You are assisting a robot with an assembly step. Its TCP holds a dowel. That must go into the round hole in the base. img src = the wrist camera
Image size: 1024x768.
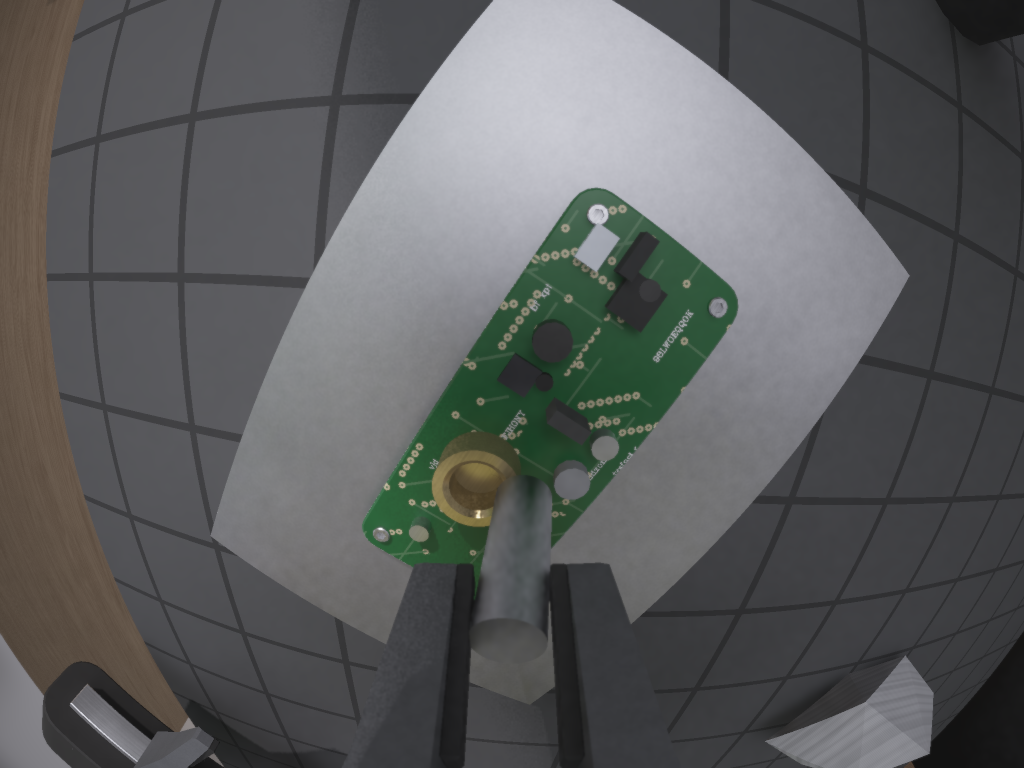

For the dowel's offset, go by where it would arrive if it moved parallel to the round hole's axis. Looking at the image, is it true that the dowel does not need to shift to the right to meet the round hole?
Yes
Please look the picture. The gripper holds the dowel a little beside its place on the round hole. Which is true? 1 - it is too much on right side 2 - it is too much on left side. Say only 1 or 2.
1
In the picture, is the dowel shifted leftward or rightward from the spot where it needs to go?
It's shifted rightward.
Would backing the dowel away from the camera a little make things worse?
No
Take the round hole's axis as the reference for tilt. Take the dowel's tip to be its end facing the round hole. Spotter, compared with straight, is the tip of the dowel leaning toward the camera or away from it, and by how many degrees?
Toward the camera, 4.9°
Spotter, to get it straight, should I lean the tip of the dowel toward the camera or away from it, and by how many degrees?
Away from the camera, 4.9°
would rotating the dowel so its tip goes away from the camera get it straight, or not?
yes
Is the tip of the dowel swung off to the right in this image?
Yes.
